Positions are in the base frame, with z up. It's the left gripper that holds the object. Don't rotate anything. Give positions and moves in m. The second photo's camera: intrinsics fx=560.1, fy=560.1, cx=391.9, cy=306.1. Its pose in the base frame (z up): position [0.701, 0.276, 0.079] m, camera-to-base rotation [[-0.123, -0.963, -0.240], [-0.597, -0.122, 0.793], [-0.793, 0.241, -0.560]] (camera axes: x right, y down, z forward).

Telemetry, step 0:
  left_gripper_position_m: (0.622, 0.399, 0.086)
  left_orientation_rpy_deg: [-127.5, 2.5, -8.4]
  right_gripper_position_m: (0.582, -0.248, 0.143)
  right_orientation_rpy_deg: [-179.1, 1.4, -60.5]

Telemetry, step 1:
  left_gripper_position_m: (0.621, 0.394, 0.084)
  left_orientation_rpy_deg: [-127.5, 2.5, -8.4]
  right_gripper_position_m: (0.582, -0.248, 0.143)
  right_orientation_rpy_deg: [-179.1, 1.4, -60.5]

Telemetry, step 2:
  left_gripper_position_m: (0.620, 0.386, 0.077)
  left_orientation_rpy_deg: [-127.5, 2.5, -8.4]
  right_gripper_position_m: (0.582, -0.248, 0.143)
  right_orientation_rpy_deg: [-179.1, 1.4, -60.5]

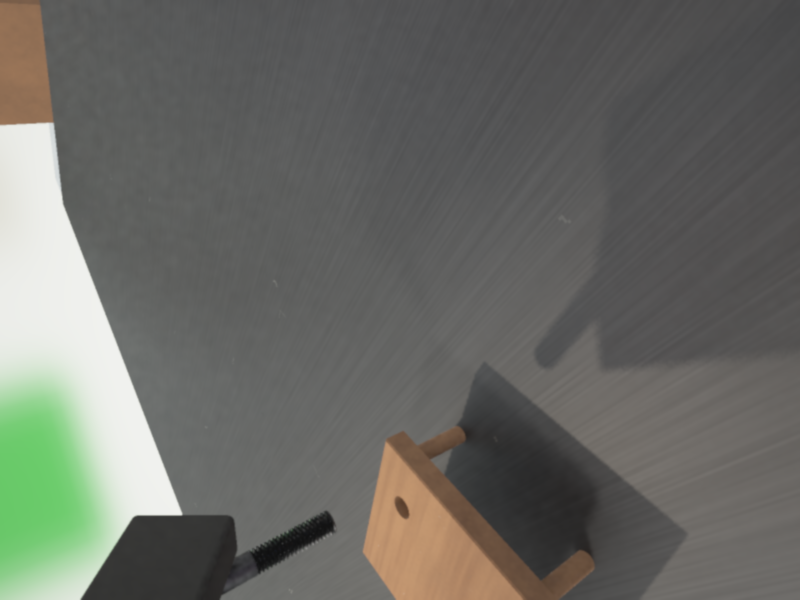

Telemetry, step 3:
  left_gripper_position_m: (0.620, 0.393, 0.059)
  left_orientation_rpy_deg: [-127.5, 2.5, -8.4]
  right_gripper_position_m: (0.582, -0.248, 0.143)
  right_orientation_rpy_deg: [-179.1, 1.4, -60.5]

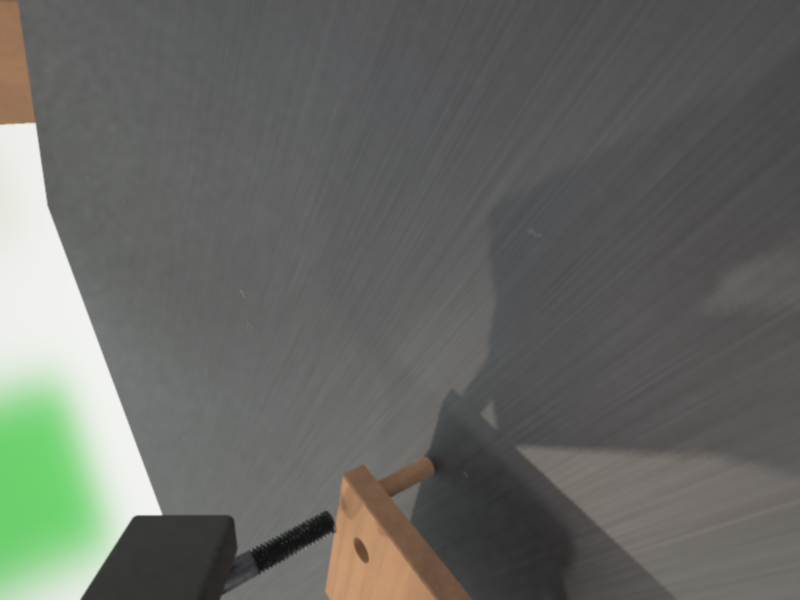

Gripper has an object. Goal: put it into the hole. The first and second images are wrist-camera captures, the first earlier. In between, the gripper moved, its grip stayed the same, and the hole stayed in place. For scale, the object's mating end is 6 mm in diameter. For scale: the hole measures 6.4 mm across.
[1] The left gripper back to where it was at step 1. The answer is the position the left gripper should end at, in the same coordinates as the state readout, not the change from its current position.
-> (0.621, 0.394, 0.084)
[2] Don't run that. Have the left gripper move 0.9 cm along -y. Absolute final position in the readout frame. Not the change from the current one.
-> (0.620, 0.384, 0.059)
